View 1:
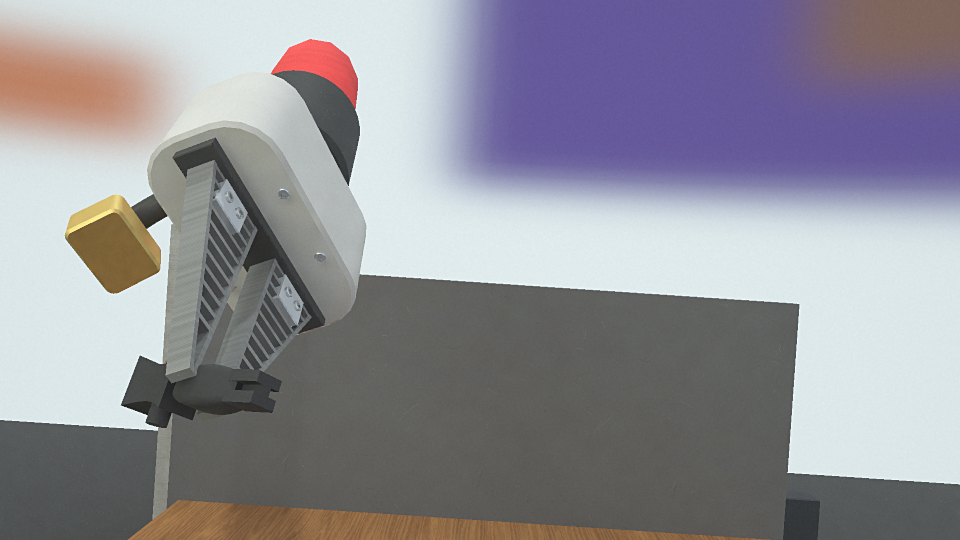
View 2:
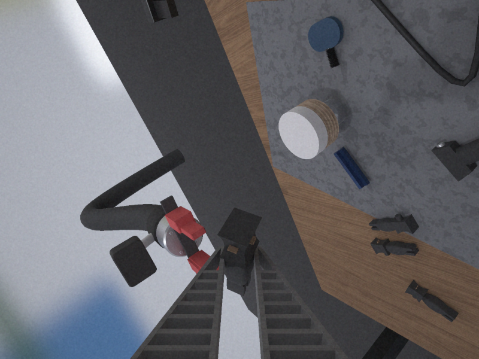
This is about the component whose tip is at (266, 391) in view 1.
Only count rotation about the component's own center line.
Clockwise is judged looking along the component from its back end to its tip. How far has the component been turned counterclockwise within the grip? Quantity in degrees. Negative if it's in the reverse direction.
-25
